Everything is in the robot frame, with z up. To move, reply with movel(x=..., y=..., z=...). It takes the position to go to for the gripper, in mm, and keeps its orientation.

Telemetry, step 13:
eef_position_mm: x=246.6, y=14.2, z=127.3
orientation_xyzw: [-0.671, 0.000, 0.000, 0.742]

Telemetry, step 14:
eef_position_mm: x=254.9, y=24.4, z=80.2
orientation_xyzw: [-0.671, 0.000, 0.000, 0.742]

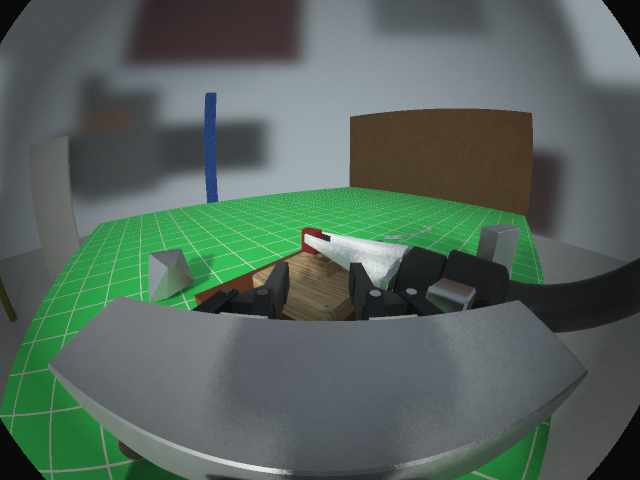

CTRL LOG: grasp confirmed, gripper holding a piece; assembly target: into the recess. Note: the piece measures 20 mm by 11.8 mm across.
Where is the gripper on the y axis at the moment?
24.4
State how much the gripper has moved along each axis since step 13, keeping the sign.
x=8.3, y=10.2, z=-47.1
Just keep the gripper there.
movel(x=254.9, y=24.4, z=80.2)
